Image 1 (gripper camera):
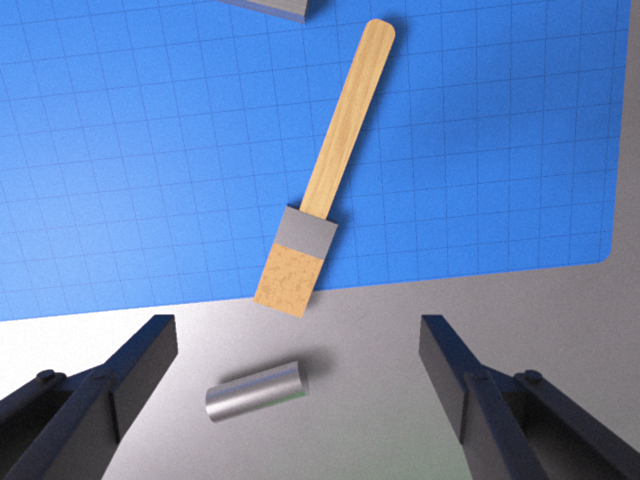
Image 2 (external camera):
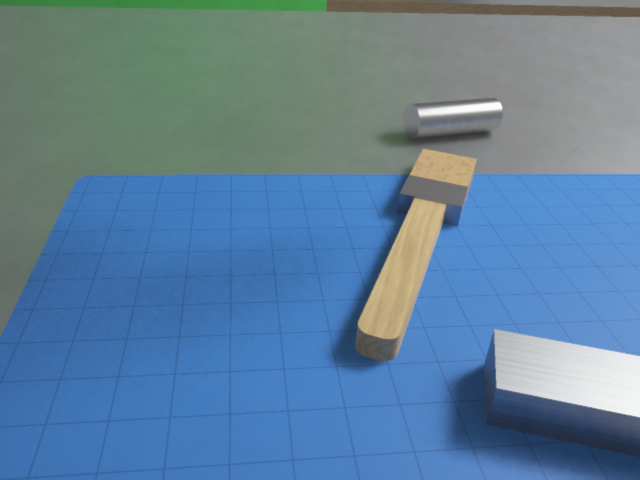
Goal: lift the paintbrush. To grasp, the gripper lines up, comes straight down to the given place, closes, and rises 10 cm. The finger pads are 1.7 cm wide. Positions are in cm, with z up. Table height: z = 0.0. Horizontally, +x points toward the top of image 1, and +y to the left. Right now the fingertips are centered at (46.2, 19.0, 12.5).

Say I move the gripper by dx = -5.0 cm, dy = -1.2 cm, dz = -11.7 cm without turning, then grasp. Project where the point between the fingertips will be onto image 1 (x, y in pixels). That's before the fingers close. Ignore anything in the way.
(324, 319)

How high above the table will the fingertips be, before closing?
0.8 cm

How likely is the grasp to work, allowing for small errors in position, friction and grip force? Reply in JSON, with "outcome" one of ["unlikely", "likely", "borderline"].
{"outcome": "unlikely"}

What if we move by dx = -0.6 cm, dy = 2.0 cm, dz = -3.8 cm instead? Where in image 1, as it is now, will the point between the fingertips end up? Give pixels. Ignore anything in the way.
(260, 308)

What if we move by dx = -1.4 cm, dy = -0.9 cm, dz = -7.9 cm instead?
(320, 293)

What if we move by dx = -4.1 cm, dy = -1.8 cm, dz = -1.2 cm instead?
(340, 405)

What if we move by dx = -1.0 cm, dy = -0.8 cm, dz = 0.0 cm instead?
(319, 358)

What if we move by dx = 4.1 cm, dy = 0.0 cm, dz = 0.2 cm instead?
(296, 235)

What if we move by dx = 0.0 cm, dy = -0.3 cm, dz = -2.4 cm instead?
(308, 309)

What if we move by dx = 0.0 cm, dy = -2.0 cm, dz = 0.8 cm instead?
(350, 345)

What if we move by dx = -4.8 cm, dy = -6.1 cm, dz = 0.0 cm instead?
(444, 436)
